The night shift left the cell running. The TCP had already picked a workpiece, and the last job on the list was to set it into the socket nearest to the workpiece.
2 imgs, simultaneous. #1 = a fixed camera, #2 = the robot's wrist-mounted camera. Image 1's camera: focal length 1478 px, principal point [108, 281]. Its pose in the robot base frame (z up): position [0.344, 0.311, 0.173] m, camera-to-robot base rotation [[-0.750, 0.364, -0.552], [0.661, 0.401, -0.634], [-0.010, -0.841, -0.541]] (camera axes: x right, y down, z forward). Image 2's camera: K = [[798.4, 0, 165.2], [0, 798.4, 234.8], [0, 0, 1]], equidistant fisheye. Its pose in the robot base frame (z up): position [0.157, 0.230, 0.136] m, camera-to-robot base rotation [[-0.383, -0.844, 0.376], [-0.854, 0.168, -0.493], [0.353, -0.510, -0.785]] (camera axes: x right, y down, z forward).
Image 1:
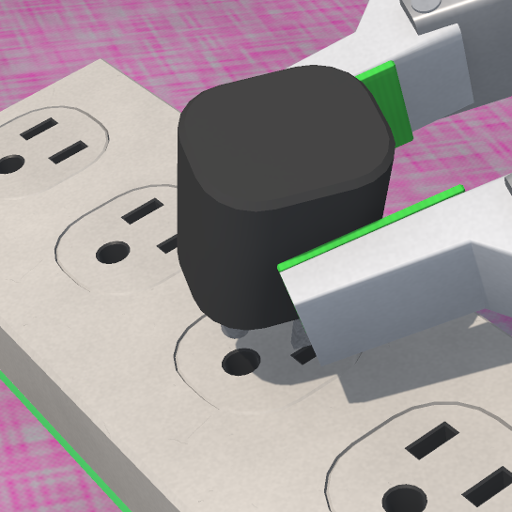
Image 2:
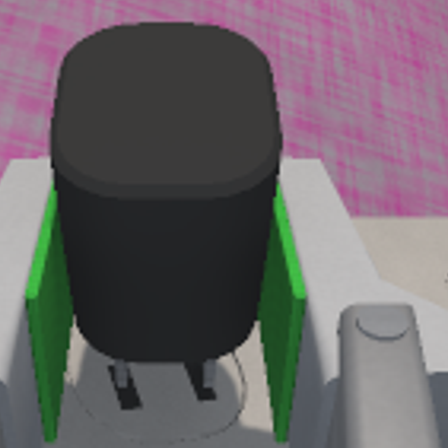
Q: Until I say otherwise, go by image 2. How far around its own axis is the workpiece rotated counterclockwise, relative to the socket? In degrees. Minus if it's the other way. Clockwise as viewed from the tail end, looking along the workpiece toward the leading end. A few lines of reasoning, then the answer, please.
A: Across its leading end, its midline runs from [119, 342] to [212, 342]
Matched to the socket, that would run from [121, 354] to [209, 330]
So it's rolled about 18° clockwise
Final answer: -18
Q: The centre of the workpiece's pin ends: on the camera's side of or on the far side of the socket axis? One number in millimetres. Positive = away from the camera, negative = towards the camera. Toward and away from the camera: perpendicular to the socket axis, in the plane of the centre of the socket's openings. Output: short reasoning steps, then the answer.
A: Image 2: leading end at [165, 342], socket at [153, 356]
Image 1: leading end at [268, 319], socket at [268, 344]
Let g be the gap along the axis, d the offset away from image 2's camera, and s the offset to the right in image 2
s ≈ 0.8 mm
In image 2 it looks 2.8 mm out along the axis: 0.66 g + 0.75 d = 2.8
In image 1 it looks 0.7 mm across the axis (right is positive): -0.99 d + 0.15 s = 0.7
Solving: g = 4.9 mm, d = -0.6 mm
Final answer: -0.6
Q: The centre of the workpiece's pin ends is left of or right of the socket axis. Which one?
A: right
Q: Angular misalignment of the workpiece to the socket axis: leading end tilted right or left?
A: right
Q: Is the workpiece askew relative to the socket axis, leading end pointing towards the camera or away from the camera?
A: away
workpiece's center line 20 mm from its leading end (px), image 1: [274, 249]
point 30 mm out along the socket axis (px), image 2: [215, 220]
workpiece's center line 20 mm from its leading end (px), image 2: [165, 260]
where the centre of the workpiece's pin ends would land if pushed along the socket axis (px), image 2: [156, 361]
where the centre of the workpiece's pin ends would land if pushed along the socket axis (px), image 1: [272, 341]
